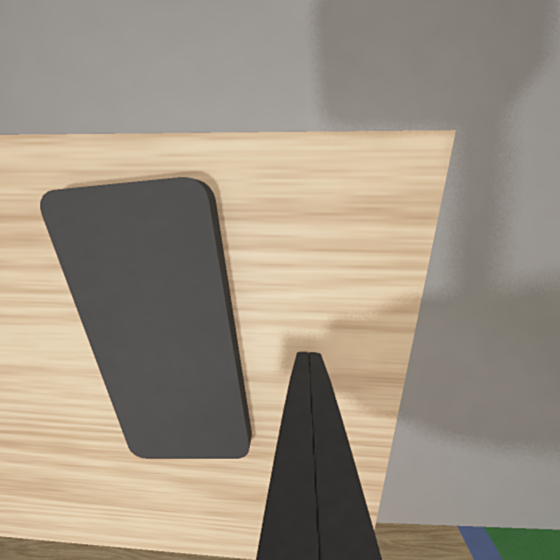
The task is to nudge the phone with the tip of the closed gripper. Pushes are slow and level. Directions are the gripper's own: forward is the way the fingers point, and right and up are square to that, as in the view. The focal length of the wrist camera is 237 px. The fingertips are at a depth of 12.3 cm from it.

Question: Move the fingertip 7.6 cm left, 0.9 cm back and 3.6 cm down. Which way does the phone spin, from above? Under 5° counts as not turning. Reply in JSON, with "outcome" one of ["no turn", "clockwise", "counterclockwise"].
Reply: {"outcome": "clockwise"}
